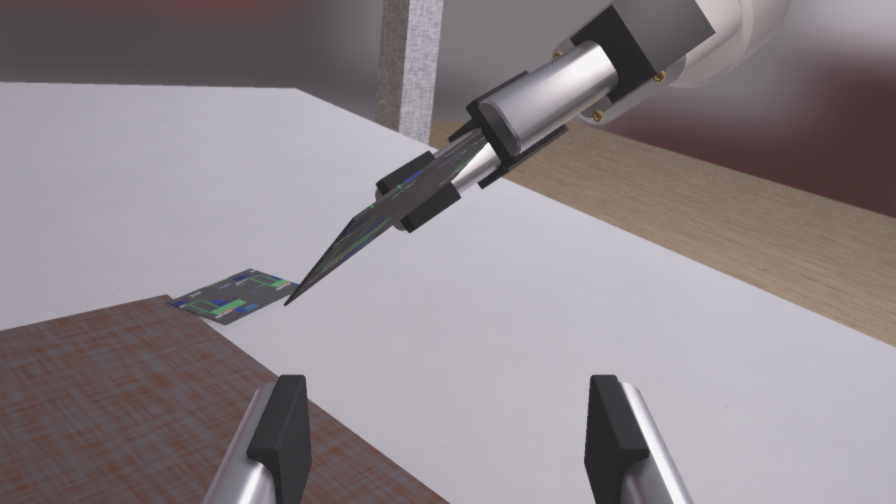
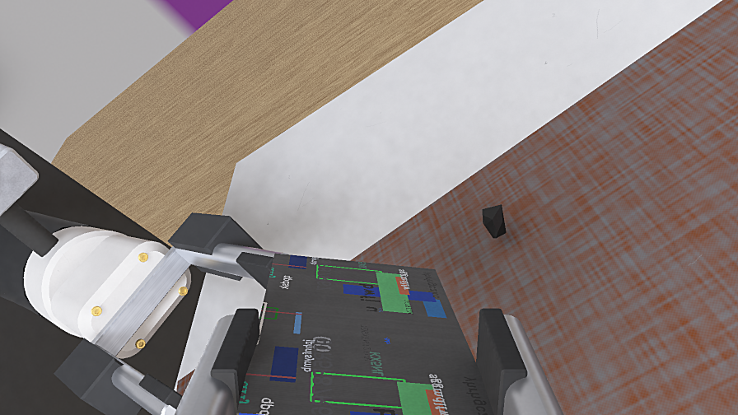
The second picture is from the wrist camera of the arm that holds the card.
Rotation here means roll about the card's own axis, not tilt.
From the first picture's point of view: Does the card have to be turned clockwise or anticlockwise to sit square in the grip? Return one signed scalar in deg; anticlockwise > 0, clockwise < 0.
-8

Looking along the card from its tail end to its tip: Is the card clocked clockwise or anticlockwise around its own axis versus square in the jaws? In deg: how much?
8 degrees clockwise

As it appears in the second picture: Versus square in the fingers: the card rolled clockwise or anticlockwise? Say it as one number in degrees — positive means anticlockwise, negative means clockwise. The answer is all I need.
-8
